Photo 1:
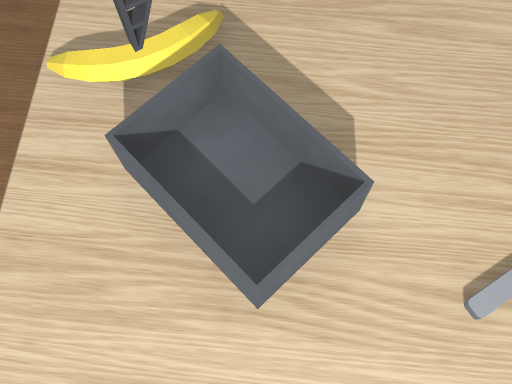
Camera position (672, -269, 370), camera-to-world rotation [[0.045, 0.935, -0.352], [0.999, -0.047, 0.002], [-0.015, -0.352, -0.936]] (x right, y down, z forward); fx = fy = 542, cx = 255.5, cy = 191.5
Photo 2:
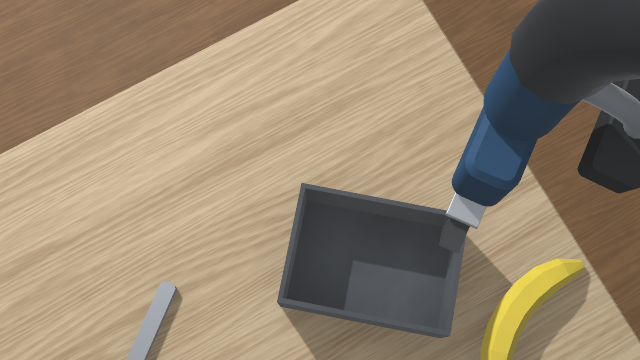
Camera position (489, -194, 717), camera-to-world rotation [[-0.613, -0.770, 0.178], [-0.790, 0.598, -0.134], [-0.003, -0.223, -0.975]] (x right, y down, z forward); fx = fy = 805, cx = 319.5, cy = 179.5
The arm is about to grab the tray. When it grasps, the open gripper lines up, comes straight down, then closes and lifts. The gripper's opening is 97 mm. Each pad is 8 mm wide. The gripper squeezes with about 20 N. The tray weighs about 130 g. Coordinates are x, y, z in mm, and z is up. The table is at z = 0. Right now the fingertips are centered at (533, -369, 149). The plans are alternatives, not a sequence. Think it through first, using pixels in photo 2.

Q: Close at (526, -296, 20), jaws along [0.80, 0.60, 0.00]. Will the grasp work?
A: Open fingertips: (335, 241) and (444, 270)
Their height above the table: 20 mm
Way in: a finger hits the tray at (457, 261).
Answer: No

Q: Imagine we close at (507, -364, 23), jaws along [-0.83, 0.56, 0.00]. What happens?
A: Open fingertips: (458, 170) and (469, 280)
Their height above the table: 23 mm
Way in: clear.
The fingers overlap it by 34 mm from their tips.
They only catch its edge, so the first finger pushes it aside.
Answer: A finger catches its edge, and pushes it aside.

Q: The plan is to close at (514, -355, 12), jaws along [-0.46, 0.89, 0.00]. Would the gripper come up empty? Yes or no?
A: Open fingertips: (427, 277) and (470, 178)
Their height above the table: 12 mm
Way in: clear.
The fingers overlap it by 44 mm from their tips.
Width at the pads: 5 mm
Once gripped, the pads press on it head-on.
Weight: about 130 g
Center of mass: (371, 263), 79 mm horizontally from the middle of where it's gripped
The pads can hold that.
Answer: No

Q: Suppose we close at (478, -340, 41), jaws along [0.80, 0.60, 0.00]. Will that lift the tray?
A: Open fingertips: (412, 250) and (524, 280)
Their height above the table: 41 mm
Way in: clear.
The fingers overlap it by 15 mm from their tips.
Width at the pads: 3 mm
Once gripped, the pads press on it head-on.
Weight: about 130 g
Center of mass: (371, 263), 70 mm horizontally from the middle of where it's gripped
The pads can hold that.
Answer: Yes

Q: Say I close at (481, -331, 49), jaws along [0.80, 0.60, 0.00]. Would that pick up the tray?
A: Open fingertips: (401, 252) and (515, 283)
Their height above the table: 49 mm
Way in: clear.
The fingers overlap it by 8 mm from their tips.
Width at the pads: 3 mm
Once gripped, the pads press on it head-on.
Weight: about 130 g
Center of mass: (371, 263), 69 mm horizontally from the middle of where it's gripped
The pads can hold that.
Answer: Yes.

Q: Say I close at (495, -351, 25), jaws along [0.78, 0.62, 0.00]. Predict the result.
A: Open fingertips: (406, 231) and (516, 257)
Their height above the table: 25 mm
Way in: clear.
The fingers overlap it by 32 mm from their tips.
Width at the pads: 3 mm
Once gripped, the pads press on it head-on.
Weight: about 130 g
Center of mass: (371, 263), 76 mm horizontally from the middle of where it's gripped
The pads can hold that.
Answer: It's held firmly, and lifts cleanly.
